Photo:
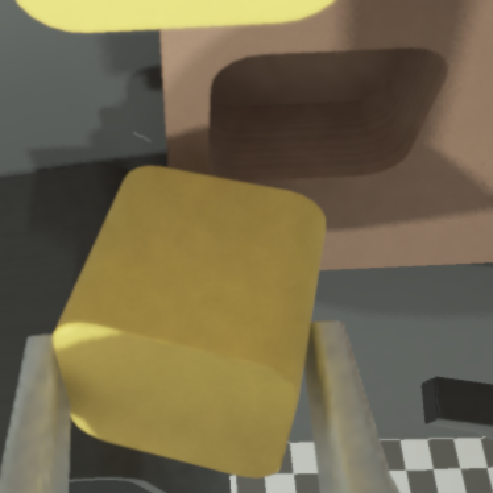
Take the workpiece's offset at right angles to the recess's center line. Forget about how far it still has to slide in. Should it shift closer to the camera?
Yes
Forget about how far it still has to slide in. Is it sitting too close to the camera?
No
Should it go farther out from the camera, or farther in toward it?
Farther in toward the camera, 15.6 mm.
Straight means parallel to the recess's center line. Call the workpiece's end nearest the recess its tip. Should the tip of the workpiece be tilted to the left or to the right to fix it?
The tip should be tilted to the left.
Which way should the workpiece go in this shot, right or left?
It should go right.
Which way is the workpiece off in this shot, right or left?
It's off to the left.
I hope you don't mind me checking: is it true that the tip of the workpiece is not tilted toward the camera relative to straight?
Yes
